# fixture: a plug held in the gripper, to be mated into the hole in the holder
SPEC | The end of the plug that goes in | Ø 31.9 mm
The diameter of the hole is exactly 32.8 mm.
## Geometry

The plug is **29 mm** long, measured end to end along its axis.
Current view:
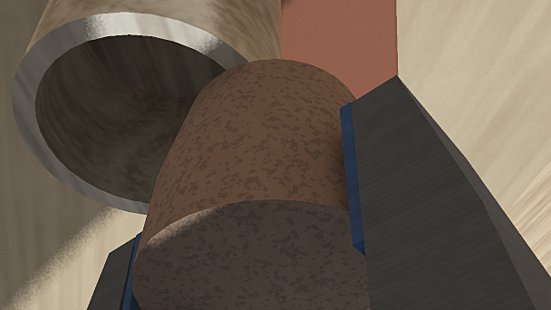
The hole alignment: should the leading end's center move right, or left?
Left

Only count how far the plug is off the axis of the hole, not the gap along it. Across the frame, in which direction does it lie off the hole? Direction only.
right

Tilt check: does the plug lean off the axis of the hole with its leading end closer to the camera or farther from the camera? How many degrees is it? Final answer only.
0°

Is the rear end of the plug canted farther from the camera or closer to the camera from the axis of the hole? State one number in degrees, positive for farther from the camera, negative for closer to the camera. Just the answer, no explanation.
0

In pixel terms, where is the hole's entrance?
(150,131)

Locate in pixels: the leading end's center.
(275,132)

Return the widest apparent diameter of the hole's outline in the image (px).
228

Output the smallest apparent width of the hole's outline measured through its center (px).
164

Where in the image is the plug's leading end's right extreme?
(360,142)

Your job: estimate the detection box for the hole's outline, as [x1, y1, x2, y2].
[35, 34, 259, 204]

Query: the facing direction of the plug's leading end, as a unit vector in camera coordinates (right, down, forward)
[0.00, -0.77, 0.63]

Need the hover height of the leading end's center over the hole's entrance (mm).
0

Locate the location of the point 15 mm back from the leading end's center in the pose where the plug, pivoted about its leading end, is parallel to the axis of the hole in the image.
(275,208)

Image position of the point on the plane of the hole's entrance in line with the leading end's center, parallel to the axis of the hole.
(275,132)
